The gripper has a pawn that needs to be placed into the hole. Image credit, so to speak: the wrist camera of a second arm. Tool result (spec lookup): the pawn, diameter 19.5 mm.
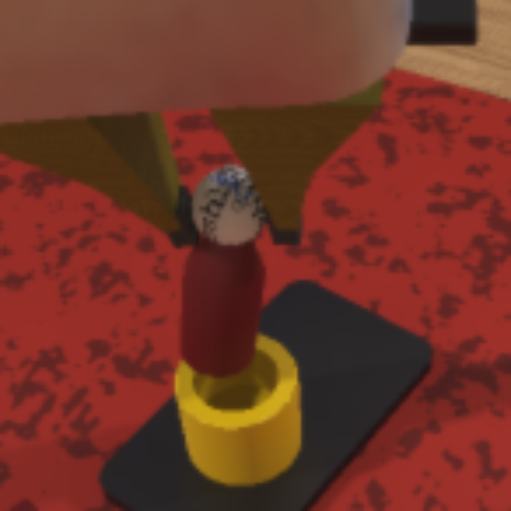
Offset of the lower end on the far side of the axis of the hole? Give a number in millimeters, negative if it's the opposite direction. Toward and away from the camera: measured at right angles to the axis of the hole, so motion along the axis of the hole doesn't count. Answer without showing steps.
5.8

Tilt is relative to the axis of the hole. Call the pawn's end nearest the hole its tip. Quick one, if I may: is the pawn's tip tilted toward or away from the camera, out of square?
Away

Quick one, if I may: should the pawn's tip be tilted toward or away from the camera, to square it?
Toward

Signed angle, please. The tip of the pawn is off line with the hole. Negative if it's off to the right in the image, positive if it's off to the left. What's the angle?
9°

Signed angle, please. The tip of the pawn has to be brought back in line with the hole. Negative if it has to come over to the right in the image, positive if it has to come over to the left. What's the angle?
-9°

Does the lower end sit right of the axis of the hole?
No

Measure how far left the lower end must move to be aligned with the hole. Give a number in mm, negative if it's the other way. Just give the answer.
-3.6

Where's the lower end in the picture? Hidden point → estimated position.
(217, 349)

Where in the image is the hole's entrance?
(235, 377)

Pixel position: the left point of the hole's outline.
(193, 384)

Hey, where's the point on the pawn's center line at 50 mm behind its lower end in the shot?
(230, 205)

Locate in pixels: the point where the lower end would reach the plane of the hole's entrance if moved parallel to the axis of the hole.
(219, 362)

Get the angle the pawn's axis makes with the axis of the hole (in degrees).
9°
